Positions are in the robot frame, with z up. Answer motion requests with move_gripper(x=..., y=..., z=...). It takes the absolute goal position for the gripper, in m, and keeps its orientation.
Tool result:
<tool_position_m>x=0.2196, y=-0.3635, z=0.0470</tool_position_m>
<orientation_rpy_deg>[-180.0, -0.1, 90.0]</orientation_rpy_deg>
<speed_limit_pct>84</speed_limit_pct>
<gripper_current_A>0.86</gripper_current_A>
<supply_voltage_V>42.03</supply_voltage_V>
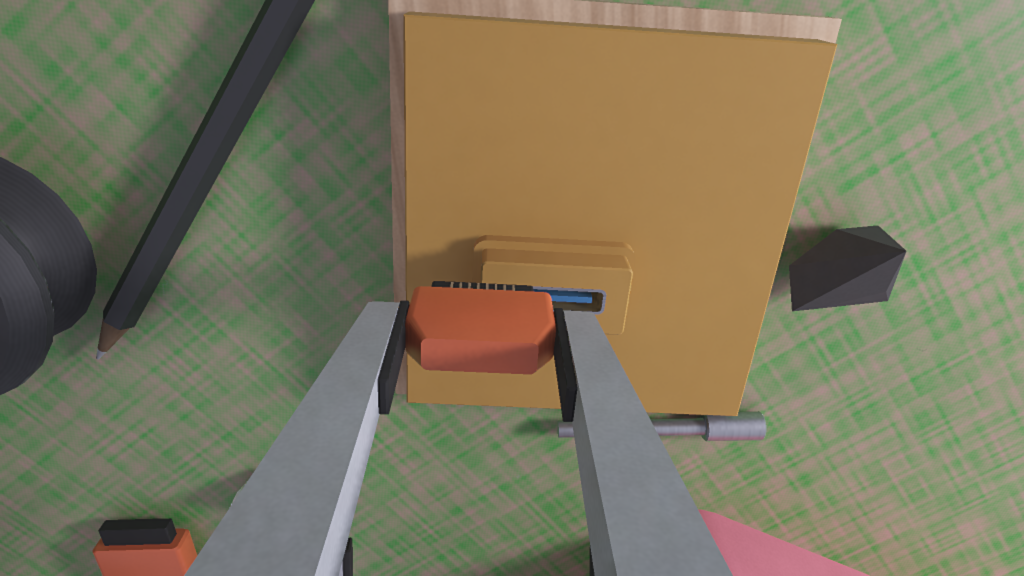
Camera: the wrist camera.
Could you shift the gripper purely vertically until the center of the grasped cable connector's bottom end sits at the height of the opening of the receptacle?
move_gripper(x=0.2196, y=-0.3635, z=0.0409)

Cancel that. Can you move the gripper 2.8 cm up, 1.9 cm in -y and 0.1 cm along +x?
move_gripper(x=0.2206, y=-0.3825, z=0.0750)
